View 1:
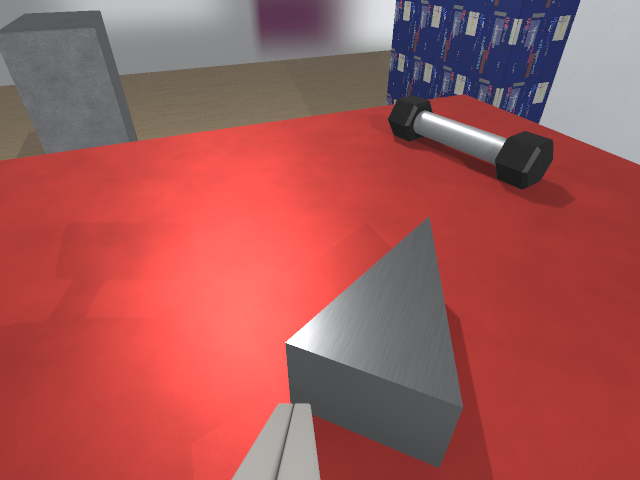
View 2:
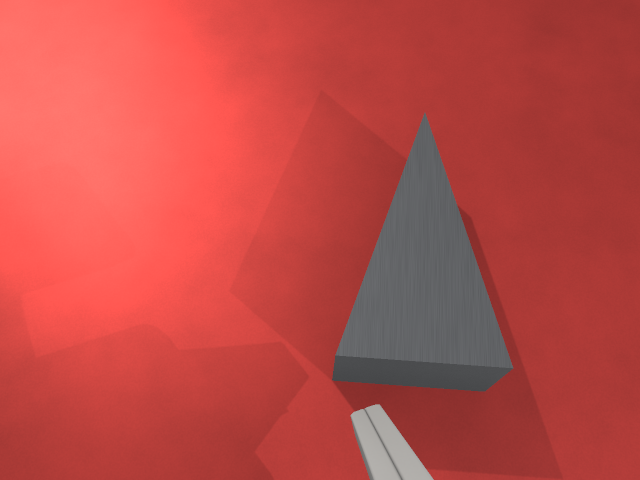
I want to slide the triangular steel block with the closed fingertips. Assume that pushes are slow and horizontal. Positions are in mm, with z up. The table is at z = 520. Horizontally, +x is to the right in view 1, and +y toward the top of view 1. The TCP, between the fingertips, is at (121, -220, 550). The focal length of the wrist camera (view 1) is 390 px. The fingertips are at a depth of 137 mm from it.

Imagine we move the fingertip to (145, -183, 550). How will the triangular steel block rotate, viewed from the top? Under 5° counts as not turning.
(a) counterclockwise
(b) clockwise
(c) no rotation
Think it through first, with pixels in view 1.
The push goes from (294, 418) to (353, 333).
In view 1, it goes mostly up.
The center of mass is at (389, 336). Projected to the push's height, it's at (391, 323).
The push's line passes left of the center of mass.
Pushing up, left of the center of mass, turns it clockwise.
Answer: b
